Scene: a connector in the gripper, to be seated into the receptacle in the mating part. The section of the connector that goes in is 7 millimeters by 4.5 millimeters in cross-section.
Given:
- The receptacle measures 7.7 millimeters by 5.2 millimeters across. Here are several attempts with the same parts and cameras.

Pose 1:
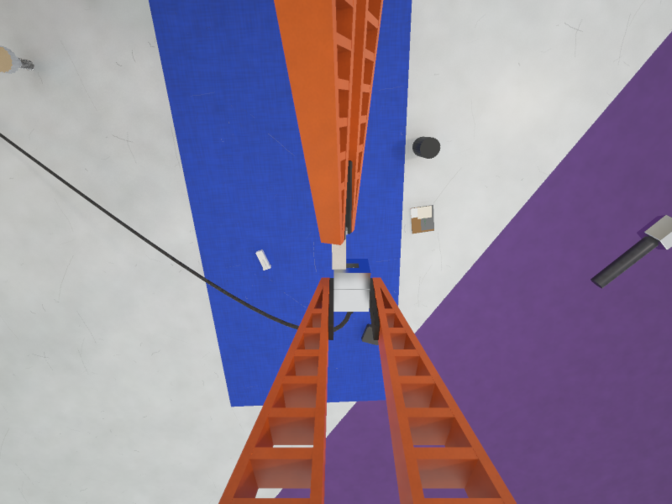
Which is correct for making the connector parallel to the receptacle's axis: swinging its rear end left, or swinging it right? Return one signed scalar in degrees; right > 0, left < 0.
1
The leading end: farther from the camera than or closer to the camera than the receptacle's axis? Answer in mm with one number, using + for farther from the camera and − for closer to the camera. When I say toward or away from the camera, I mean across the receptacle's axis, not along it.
-3
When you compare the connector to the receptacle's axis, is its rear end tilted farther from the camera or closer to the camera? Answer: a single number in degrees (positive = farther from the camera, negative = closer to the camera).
-1

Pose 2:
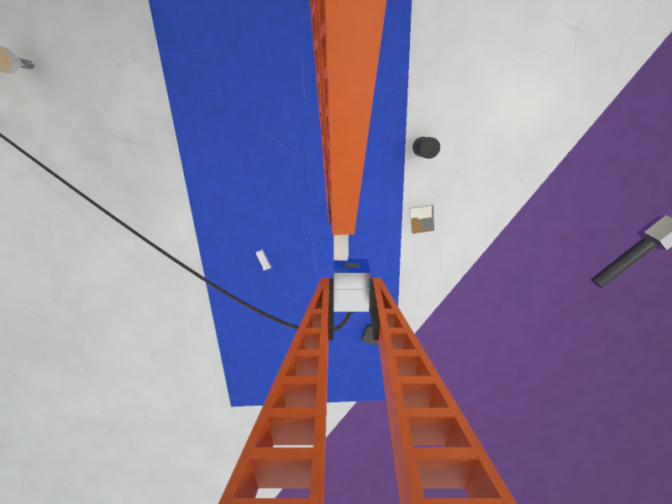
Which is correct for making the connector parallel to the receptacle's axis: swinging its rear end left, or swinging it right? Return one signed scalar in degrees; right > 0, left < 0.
0
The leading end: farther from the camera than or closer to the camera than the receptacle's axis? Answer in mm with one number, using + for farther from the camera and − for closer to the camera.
-1
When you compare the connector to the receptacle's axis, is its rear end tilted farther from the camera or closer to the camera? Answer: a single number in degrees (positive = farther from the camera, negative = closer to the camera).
-2
